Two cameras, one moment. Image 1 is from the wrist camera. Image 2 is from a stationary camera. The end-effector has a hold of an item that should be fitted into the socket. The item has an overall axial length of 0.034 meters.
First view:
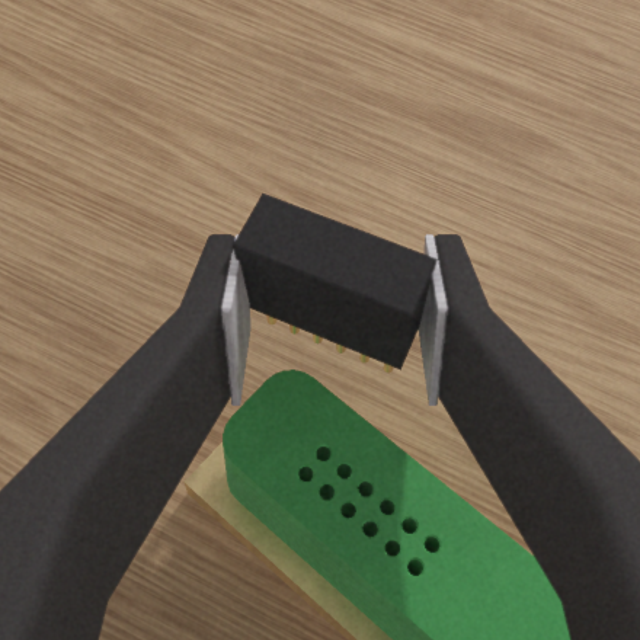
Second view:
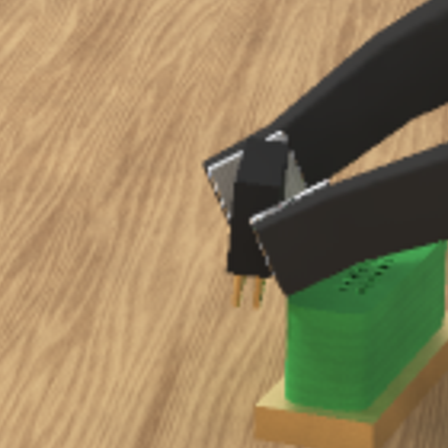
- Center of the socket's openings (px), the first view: [368, 508]
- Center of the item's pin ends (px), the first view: [334, 333]
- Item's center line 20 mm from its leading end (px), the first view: [334, 289]
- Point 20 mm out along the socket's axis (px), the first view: [383, 478]
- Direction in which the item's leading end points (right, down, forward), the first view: [0.00, 0.45, 0.89]
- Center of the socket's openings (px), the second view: [366, 274]
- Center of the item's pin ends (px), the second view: [250, 286]
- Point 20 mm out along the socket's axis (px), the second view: [368, 200]
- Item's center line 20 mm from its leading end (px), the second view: [257, 213]
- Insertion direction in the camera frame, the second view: [-0.04, 0.90, 0.43]
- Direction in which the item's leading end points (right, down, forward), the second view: [-0.13, 0.87, 0.48]
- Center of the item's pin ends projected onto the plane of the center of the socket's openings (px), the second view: [250, 294]
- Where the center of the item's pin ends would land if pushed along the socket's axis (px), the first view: [333, 337]
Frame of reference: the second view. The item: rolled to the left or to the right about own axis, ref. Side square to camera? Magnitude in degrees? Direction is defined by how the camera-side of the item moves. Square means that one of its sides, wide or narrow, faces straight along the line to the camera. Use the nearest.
3° left
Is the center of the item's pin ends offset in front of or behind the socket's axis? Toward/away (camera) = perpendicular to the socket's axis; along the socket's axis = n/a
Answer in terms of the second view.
In front
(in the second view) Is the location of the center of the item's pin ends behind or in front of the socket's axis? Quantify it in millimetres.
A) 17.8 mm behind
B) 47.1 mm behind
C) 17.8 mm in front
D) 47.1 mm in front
C
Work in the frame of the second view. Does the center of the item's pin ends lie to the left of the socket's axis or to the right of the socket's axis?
Left
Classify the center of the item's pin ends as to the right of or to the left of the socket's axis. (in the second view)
Left
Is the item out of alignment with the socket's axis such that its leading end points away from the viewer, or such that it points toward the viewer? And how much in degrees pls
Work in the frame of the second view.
4° away
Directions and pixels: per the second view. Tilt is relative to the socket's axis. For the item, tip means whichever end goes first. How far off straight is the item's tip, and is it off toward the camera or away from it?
4°, away from the camera
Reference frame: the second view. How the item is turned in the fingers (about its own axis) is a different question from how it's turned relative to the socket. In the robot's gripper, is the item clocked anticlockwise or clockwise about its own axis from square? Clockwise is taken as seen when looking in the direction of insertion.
Clockwise
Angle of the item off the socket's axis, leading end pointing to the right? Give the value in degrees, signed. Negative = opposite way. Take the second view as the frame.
-5
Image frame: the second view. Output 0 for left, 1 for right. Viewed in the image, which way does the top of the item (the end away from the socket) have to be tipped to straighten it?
0
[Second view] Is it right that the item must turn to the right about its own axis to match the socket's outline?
No
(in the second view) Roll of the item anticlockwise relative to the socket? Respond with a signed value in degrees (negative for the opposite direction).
16
